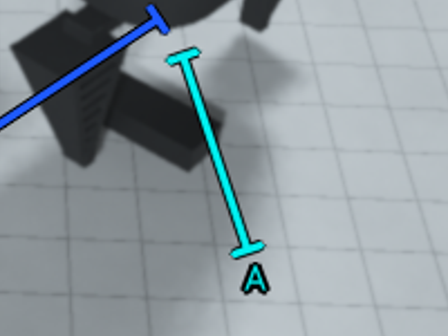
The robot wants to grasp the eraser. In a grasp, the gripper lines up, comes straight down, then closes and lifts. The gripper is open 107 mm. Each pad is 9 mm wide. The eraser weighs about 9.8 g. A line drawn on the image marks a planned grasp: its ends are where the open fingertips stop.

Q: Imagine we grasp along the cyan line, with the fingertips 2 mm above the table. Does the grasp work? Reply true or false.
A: false
